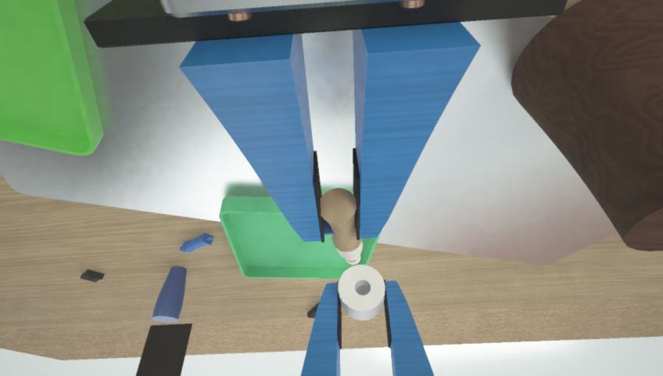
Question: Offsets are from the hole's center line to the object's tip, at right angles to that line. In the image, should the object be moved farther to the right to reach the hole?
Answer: Yes
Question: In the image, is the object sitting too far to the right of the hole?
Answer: No
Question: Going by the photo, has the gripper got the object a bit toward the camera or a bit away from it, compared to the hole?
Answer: A bit away from the camera, 10.3 mm.
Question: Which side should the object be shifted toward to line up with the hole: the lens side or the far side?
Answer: the lens side
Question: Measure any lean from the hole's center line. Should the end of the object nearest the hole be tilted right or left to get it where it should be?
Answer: left
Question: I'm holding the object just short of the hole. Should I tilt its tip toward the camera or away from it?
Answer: Toward the camera.
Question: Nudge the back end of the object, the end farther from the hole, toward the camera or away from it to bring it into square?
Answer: Away from it
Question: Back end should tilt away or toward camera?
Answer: away
